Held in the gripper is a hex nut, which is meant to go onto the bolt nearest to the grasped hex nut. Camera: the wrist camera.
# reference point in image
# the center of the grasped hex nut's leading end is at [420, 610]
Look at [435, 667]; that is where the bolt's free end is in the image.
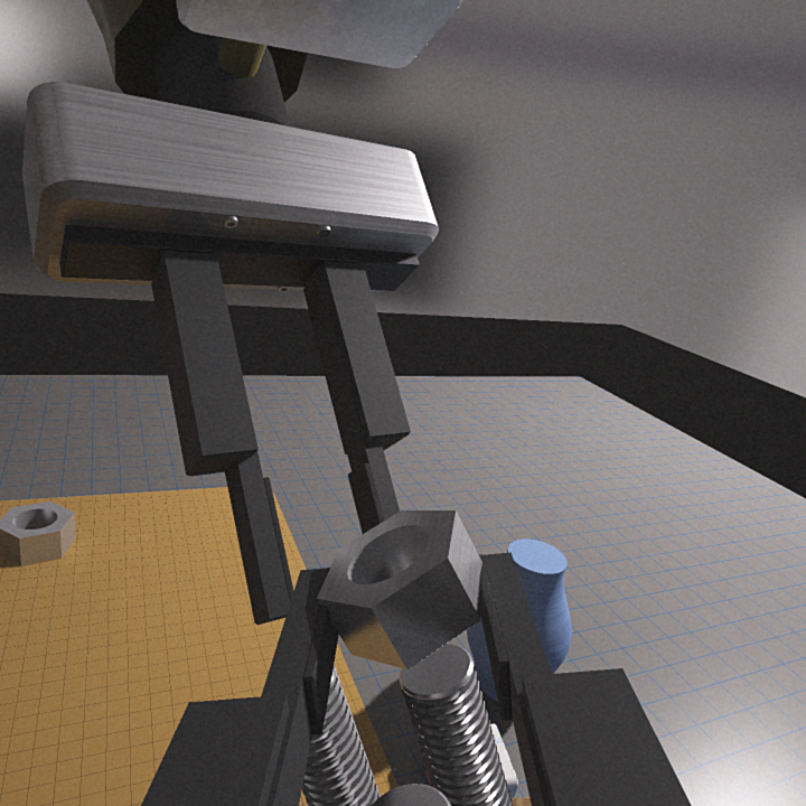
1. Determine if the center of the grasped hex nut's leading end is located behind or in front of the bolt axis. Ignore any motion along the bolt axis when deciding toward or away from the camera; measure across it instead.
in front
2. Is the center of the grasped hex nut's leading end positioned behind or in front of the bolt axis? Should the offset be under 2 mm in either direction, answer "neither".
in front
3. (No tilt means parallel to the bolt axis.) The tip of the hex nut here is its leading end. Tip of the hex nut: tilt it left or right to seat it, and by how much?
Left by 11°
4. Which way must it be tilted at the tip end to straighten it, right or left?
left
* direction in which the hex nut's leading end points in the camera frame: [0.44, 0.85, 0.28]
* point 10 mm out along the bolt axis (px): [425, 635]
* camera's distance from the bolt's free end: 17.4 cm
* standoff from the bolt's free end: 21.2 mm
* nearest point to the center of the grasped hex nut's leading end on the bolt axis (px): [414, 597]
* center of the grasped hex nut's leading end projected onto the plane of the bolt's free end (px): [442, 683]
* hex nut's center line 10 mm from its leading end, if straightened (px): [409, 574]
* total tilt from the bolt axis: 11 degrees
